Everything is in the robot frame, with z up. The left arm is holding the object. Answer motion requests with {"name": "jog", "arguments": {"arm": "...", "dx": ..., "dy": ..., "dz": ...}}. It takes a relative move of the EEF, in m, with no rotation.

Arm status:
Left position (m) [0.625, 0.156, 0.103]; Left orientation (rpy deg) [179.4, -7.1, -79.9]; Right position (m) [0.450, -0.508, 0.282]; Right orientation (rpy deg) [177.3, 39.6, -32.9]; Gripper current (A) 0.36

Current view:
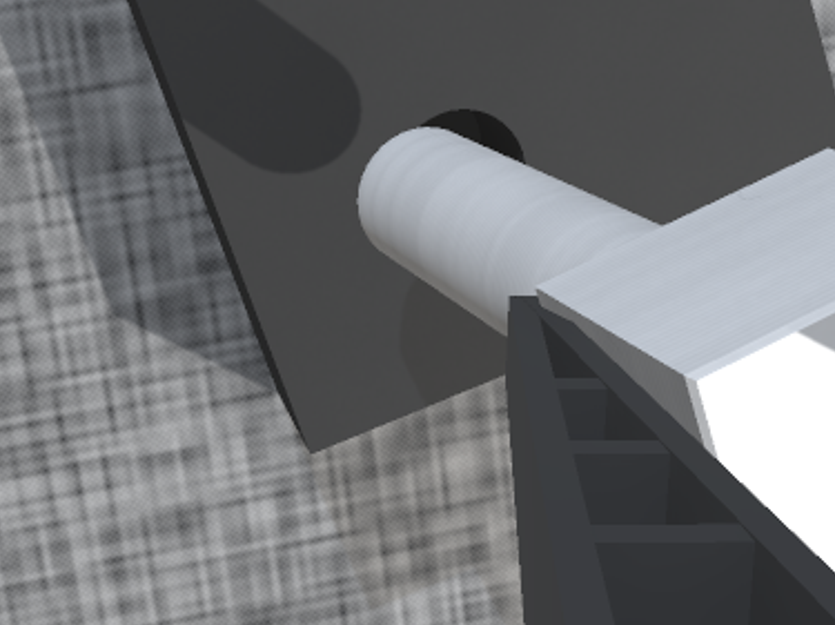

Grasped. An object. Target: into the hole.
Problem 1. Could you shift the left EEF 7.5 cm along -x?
{"name": "jog", "arguments": {"arm": "left", "dx": -0.075, "dy": 0.000, "dz": 0.000}}
